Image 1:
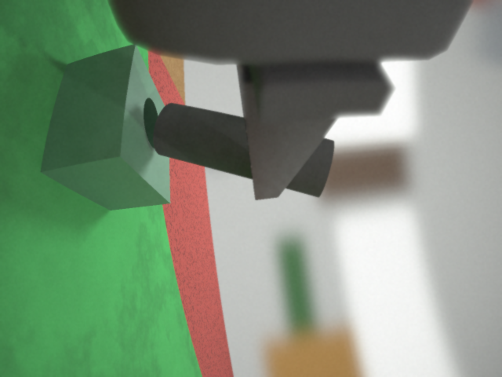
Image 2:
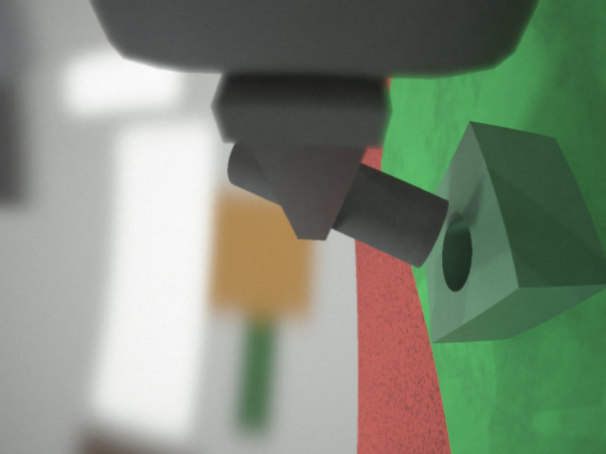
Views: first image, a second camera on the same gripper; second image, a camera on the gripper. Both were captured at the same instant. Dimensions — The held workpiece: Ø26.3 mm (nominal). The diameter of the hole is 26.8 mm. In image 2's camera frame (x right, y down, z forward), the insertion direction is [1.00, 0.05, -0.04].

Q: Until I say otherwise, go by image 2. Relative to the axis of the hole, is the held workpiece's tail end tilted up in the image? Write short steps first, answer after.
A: Tip at x=433, y=234
50 mm back along its center line: x=307, y=179
If it were straight, that would be at x=292, y=226
The difference has a component of 50.7 px up in the image
At about 2.78 px/mm, that's 50.7 / 2.78 = 18.2 mm
Its tail end leans asin(18.2 / 50) = 21° that way, so its tip points down in the image
=> Yes

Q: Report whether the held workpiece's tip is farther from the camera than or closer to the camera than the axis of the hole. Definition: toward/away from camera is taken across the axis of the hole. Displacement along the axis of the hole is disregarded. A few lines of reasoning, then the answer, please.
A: Image 2: tip at x=433, y=234, hole at x=455, y=254
Image 1: tip at x=167, y=129, hole at x=152, y=123
Let g be the gap along the axis, d the offset away from image 2's camera, and s the offset downward in image 2
s ≈ -6.8 mm
In image 2 it looks 8.5 mm out along the axis: 0.91 g + 0.41 d + 0.01 s = 8.5
In image 1 it looks 4.2 mm across the axis (down is positive): 0.89 d - 0.45 s = 4.2
Solving: g = 8.8 mm, d = 1.3 mm
=> Farther

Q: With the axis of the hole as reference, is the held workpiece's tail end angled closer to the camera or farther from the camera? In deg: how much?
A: Farther, 11°

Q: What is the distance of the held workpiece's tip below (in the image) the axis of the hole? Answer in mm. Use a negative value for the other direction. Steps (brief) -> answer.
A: Tip at x=433, y=234, hole at x=455, y=254
Gap along the axis ≈ 8.9 mm
Pushed straight in, it lands at x=455, y=235
Its miss has a component of 19.0 px up in the image
Scale that way ≈ 2.78 px/mm
Offset = 19.0 / 2.78 = 6.8 mm
=> -6.8
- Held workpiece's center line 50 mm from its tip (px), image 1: x=266, y=153
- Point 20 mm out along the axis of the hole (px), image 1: x=190, y=117
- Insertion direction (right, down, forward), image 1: [-0.99, 0.12, -0.03]
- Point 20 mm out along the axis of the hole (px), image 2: x=403, y=252
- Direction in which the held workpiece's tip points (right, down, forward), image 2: [0.89, 0.41, -0.22]
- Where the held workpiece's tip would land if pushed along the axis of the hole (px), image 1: x=150, y=132

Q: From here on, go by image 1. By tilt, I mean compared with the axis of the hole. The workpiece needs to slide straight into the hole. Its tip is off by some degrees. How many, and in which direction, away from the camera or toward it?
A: 15 degrees, away from the camera.

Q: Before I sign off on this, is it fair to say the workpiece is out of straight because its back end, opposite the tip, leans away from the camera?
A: No
